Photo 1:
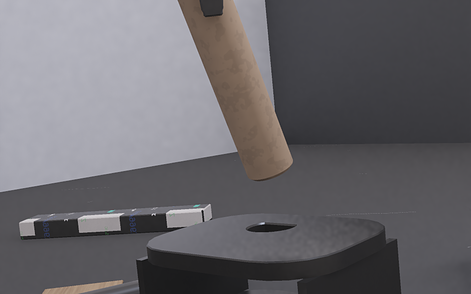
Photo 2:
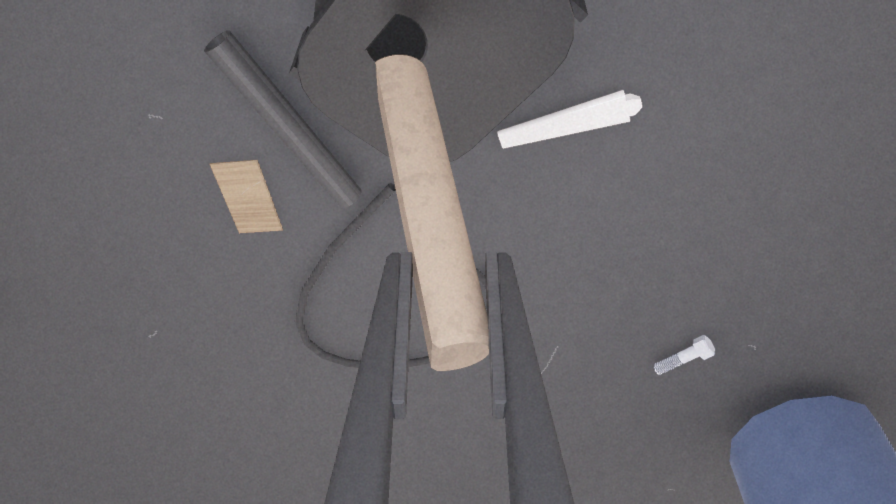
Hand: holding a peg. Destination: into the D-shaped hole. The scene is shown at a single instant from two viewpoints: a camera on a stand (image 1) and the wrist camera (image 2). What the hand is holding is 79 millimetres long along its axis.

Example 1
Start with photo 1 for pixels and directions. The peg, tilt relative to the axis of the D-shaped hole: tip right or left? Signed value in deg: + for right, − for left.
15

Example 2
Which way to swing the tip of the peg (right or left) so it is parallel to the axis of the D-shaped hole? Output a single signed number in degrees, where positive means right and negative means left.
-15

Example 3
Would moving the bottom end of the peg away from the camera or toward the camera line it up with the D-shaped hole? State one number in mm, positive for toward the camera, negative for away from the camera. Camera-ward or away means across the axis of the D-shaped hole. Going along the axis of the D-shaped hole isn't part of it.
-1

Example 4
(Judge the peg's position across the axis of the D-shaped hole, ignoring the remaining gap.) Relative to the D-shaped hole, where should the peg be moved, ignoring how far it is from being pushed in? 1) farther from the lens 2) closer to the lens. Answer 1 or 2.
1

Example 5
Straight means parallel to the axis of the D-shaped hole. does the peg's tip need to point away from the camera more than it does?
no

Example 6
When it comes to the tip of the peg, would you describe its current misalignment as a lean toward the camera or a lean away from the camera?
Away

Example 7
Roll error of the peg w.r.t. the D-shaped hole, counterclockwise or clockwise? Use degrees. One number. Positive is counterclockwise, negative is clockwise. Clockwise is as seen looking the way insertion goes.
39

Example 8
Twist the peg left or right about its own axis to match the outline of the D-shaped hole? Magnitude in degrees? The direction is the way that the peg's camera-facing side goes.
Left, 39°
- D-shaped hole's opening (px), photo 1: x=271, y=226
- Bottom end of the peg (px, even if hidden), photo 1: x=271, y=171
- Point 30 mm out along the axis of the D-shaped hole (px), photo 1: x=263, y=142
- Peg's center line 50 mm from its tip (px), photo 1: x=219, y=37
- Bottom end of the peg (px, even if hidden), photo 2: x=394, y=76
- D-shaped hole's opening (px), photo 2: x=395, y=44
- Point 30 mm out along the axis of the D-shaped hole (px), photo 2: x=386, y=103
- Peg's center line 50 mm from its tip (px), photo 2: x=429, y=238
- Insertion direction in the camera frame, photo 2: [0.02, -0.70, 0.71]
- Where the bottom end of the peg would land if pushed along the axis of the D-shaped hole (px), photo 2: x=399, y=38
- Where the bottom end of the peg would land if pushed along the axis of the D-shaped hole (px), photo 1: x=276, y=226
